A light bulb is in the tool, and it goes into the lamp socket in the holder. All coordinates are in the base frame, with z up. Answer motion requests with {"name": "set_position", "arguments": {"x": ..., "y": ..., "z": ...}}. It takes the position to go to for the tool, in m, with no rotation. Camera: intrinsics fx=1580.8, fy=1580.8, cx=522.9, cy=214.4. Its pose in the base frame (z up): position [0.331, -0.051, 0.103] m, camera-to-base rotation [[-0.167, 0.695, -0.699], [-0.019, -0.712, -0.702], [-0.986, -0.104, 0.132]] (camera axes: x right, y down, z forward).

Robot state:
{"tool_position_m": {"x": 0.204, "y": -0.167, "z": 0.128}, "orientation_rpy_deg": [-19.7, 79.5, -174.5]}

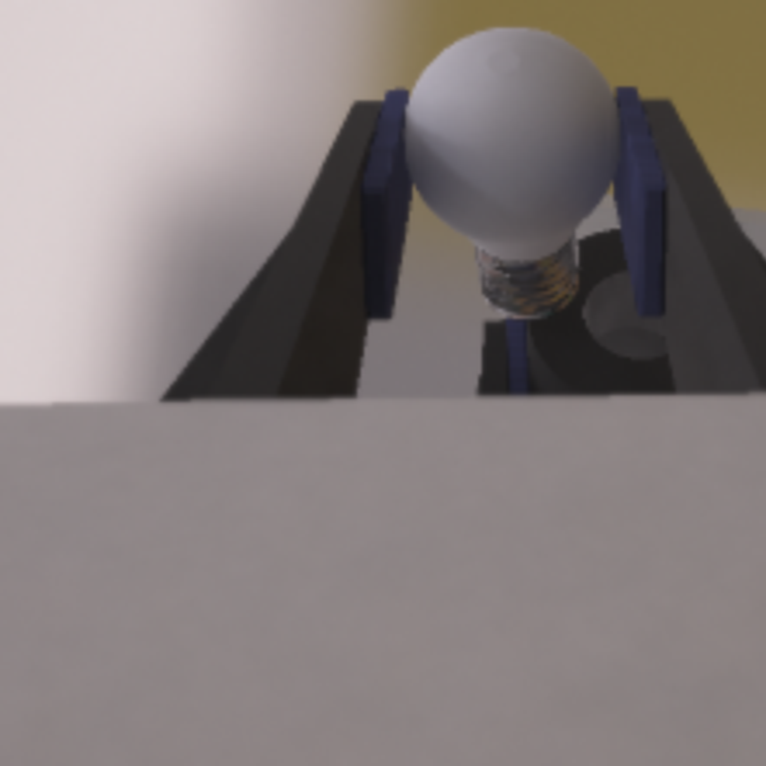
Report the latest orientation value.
[-19.7, 79.5, -174.5]
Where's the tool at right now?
{"x": 0.204, "y": -0.167, "z": 0.128}
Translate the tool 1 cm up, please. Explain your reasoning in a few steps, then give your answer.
Now at {"x": 0.204, "y": -0.167, "z": 0.128}
Move by {"x": 0.000, "y": 0.000, "z": 0.010}
x: 0.204 + 0.000 = 0.204
y: -0.167 + 0.000 = -0.167
z: 0.128 + 0.010 = 0.138
=> {"name": "set_position", "arguments": {"x": 0.204, "y": -0.167, "z": 0.138}}
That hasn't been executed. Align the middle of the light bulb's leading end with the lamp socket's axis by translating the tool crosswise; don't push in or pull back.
{"name": "set_position", "arguments": {"x": 0.203, "y": -0.167, "z": 0.115}}
